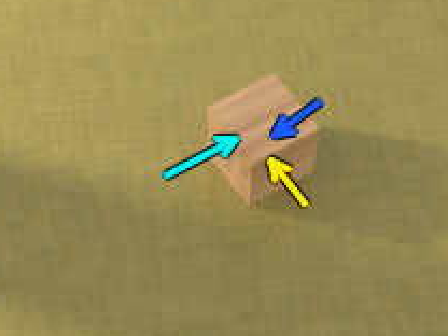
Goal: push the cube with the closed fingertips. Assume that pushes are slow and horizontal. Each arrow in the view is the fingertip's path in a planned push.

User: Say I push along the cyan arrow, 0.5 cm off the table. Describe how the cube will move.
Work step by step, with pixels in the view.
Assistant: The push goes from (166, 175) to (235, 139).
In the view, it goes mostly right.
The center of mass is at (261, 139). Projected to the push's height, it's at (260, 154).
The push's line passes above the center of mass.
Pushing right, above the center of mass, turns it clockwise.
Answer: It slides, and turns clockwise by about 40° (seen from above).
